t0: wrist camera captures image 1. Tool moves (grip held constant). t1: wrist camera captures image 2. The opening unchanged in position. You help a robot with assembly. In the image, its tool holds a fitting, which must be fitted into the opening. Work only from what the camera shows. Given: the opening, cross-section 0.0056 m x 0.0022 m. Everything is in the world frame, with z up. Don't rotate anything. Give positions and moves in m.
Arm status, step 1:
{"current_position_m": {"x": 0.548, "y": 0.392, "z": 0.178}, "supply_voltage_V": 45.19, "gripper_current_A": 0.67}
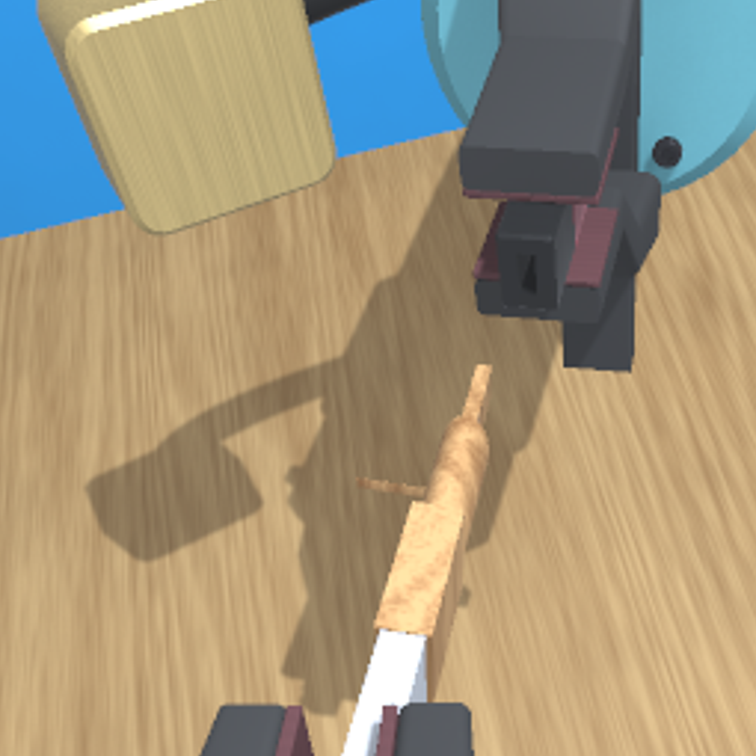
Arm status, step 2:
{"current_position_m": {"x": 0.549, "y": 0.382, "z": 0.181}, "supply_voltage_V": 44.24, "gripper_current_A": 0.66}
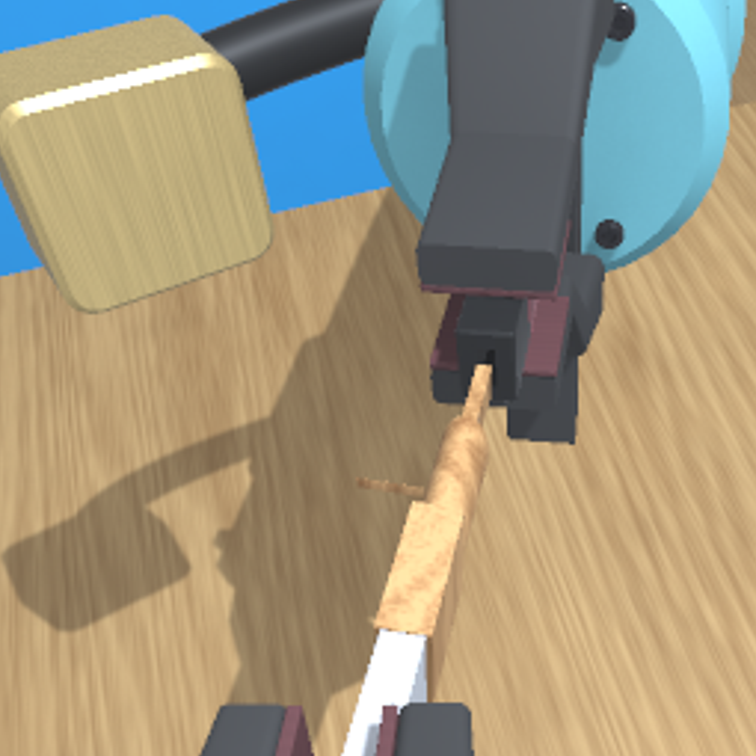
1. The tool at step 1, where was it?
{"x": 0.548, "y": 0.392, "z": 0.178}
